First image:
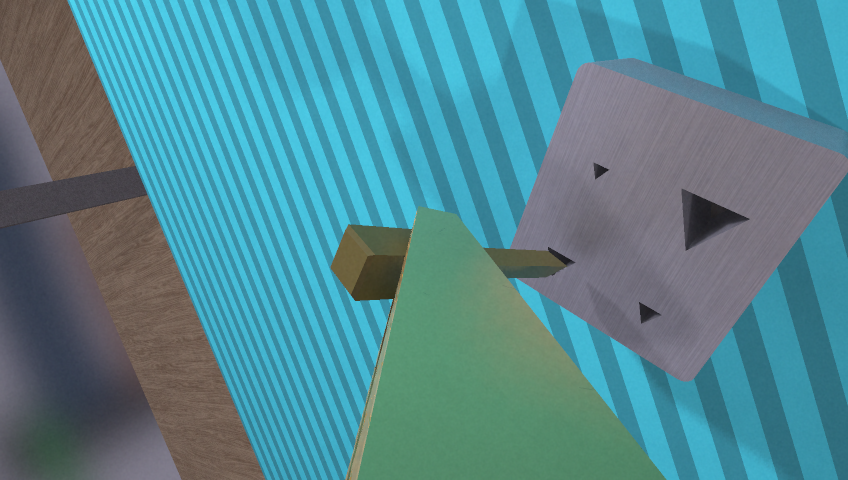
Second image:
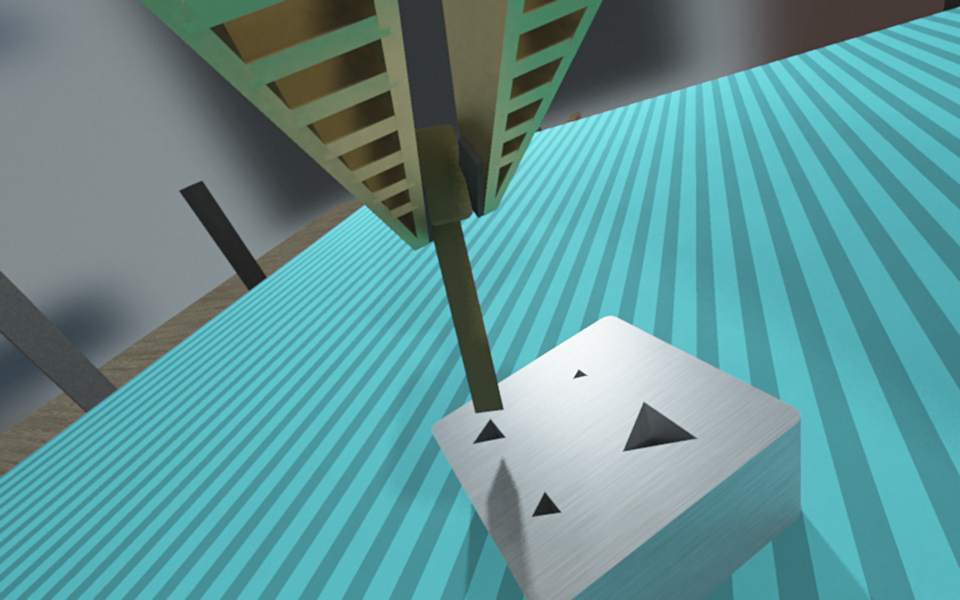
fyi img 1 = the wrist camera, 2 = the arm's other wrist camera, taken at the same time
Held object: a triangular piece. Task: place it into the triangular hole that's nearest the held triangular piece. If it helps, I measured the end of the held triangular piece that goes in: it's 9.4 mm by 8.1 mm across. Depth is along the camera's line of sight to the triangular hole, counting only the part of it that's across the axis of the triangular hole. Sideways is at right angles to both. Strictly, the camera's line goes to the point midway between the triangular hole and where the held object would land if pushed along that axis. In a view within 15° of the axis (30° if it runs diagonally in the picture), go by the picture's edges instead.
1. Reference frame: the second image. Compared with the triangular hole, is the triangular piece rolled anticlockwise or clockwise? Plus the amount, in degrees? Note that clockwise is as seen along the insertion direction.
2 degrees clockwise

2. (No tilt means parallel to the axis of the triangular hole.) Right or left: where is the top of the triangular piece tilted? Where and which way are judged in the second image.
right

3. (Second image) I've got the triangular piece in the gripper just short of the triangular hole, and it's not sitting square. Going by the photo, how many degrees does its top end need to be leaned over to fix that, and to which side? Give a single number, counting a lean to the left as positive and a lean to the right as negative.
11°

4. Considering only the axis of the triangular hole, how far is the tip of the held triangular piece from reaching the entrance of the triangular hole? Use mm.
9.9 mm

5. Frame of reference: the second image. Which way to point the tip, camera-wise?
Away from the camera.

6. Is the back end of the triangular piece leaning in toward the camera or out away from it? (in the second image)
away

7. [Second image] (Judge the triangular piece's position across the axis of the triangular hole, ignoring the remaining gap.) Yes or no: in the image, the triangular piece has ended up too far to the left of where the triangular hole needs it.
No

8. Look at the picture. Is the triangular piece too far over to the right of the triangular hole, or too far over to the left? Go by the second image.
right

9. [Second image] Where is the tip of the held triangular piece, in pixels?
(491, 408)

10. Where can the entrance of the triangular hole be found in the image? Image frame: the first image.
(558, 261)

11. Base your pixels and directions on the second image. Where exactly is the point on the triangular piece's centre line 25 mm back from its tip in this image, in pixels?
(473, 333)

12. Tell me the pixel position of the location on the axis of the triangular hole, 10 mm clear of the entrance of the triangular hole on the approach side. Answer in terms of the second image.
(479, 411)

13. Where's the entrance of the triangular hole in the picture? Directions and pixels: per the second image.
(489, 433)

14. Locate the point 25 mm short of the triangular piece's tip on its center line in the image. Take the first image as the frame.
(509, 264)

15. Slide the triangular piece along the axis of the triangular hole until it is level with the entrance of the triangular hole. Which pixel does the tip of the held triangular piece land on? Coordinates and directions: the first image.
(565, 255)

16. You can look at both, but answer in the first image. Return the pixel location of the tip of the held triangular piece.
(553, 264)

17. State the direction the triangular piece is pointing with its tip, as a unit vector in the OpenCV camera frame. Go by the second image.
[0.22, 0.96, 0.16]

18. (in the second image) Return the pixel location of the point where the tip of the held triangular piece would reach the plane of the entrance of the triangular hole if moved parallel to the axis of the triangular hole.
(500, 429)

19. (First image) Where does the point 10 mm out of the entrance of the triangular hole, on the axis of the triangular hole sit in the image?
(545, 271)
